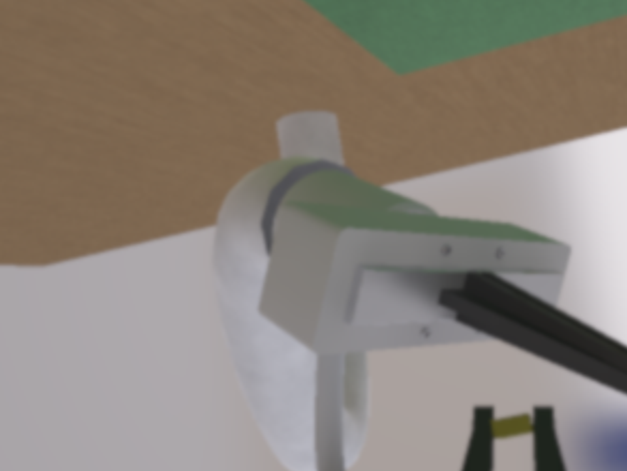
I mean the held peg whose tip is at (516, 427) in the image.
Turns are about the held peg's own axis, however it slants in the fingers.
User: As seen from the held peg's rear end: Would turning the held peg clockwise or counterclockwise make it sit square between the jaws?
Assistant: Clockwise
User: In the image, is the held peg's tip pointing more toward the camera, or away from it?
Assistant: Away
